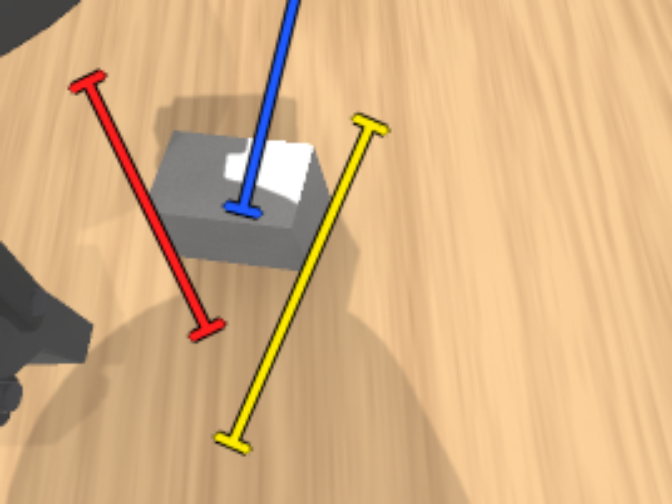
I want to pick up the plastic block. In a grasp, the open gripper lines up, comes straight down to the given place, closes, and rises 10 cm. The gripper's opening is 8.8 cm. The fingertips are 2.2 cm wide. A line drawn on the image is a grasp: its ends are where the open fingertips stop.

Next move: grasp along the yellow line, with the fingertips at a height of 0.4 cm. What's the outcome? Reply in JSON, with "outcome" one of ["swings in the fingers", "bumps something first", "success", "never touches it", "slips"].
{"outcome": "success"}
